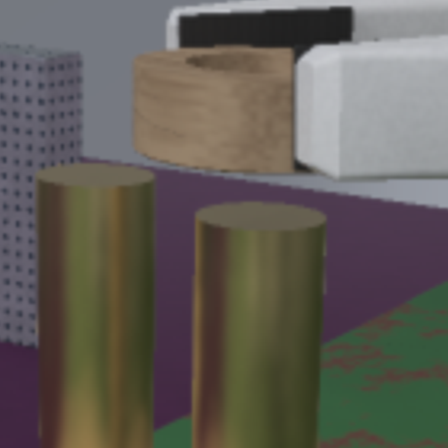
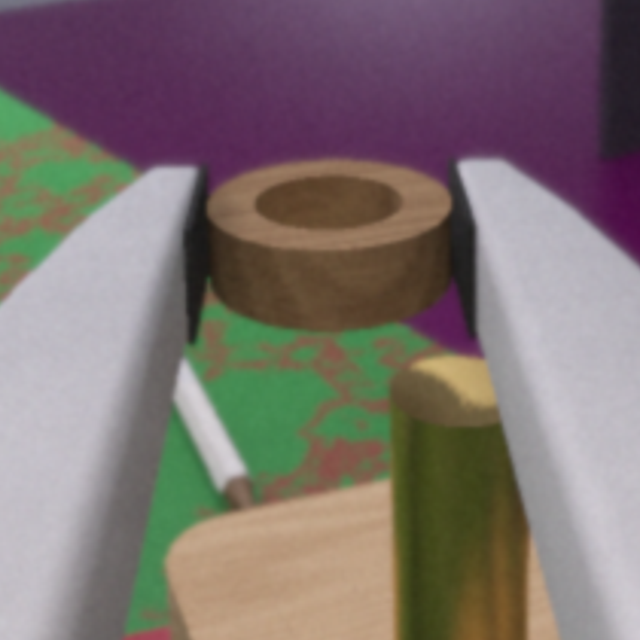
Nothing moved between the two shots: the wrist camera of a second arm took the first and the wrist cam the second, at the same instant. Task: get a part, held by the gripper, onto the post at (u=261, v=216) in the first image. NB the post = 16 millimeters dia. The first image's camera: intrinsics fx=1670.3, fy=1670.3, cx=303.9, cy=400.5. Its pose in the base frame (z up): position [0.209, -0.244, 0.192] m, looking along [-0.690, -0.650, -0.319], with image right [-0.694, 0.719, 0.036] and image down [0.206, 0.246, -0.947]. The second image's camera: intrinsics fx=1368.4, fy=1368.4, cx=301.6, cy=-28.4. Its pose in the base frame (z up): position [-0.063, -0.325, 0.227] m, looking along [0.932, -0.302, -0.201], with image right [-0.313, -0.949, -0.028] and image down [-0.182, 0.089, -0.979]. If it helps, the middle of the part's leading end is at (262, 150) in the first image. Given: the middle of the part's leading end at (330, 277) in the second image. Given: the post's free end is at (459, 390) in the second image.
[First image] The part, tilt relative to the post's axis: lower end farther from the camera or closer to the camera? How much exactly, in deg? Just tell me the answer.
0 deg
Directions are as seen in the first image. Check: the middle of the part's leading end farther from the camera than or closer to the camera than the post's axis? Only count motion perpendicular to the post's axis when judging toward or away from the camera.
Closer
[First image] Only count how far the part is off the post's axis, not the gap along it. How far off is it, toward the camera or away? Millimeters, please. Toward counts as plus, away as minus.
+16 mm
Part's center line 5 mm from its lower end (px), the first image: (263, 104)
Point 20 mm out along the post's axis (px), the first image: (266, 48)
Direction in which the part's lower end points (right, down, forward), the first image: [-0.04, 0.95, 0.32]
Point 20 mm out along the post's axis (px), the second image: (458, 224)
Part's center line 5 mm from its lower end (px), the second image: (329, 237)
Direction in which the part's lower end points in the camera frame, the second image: [0.03, 0.98, 0.20]
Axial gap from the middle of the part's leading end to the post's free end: 11 mm
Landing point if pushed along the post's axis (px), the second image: (332, 362)
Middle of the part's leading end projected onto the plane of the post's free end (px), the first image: (259, 246)
